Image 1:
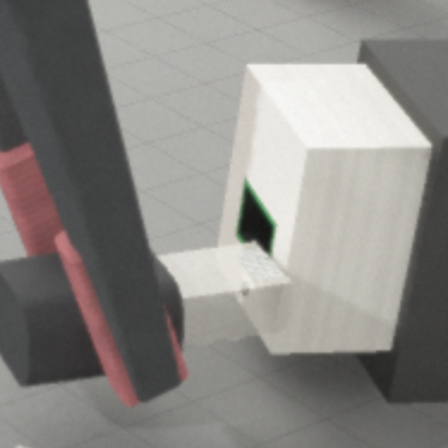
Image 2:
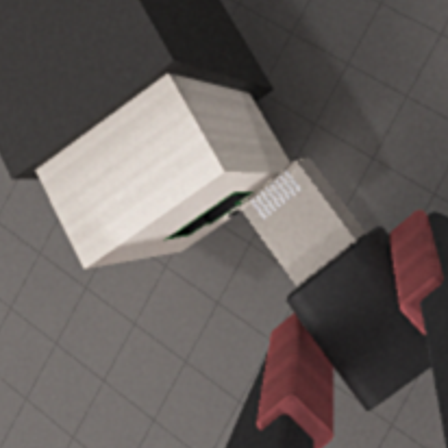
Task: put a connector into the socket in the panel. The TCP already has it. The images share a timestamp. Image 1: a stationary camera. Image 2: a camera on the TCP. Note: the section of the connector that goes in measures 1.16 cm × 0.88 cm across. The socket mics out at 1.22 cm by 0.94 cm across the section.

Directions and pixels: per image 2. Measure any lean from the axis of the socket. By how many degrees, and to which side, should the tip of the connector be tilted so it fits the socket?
6.1° to the right

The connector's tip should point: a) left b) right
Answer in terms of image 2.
b

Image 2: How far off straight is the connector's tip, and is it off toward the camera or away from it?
3.1°, toward the camera

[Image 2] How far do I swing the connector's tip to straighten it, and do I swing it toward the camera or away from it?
3.1°, away from the camera

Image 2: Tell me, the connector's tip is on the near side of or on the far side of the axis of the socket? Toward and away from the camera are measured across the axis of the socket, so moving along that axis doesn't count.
Near side

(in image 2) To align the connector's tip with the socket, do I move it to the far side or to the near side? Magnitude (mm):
2.0 mm to the far side
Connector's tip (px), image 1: (273, 285)
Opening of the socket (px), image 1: (256, 230)
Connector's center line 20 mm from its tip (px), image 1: (122, 307)
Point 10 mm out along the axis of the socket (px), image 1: (181, 231)
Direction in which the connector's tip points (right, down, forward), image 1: [0.96, -0.15, 0.23]
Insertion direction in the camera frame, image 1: [0.98, -0.03, 0.21]
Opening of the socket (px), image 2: (210, 214)
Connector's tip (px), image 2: (274, 180)
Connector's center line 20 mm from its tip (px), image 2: (352, 287)
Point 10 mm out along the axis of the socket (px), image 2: (241, 271)
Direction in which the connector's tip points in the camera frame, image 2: [-0.60, -0.78, 0.19]
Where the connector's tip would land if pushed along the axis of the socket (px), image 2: (271, 176)
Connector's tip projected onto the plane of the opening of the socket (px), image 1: (280, 285)

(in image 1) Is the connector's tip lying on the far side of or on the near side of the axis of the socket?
Near side

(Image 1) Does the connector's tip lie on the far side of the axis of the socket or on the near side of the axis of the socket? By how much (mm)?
8.7 mm to the near side

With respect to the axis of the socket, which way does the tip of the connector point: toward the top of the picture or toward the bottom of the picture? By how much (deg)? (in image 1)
6.7 degrees up

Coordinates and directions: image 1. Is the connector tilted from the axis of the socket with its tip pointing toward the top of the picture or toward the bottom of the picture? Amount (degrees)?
6.7 degrees up
